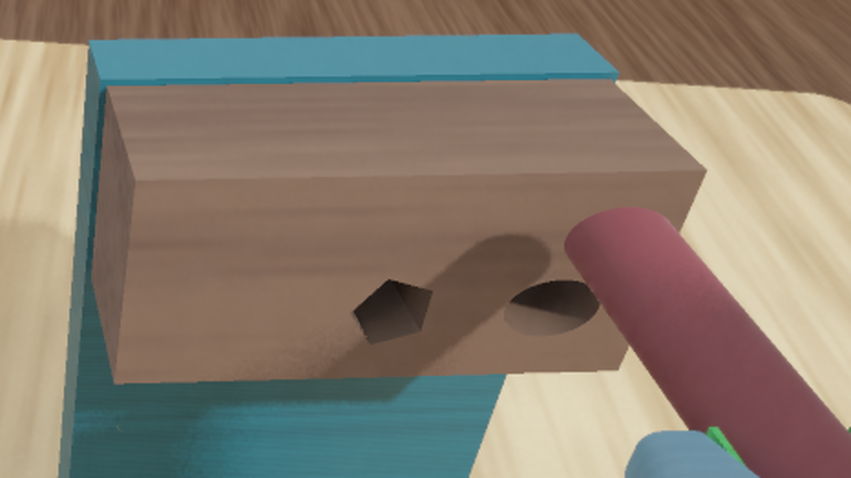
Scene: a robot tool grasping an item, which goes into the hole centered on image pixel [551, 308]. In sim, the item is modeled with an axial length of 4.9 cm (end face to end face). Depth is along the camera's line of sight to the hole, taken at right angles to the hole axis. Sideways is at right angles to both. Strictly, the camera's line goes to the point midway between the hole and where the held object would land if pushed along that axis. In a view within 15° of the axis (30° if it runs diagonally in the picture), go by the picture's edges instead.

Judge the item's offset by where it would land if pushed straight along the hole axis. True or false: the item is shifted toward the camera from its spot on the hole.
True
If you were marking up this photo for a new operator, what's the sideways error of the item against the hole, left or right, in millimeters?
Right, 9.6 mm
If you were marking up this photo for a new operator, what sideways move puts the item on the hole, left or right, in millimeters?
Left, 9.6 mm
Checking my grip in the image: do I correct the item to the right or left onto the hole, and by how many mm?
Left, 9.6 mm
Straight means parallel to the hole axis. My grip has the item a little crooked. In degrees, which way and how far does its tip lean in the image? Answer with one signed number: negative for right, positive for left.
-2.1°
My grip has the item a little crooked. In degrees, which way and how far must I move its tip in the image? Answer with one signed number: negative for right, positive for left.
2.1°
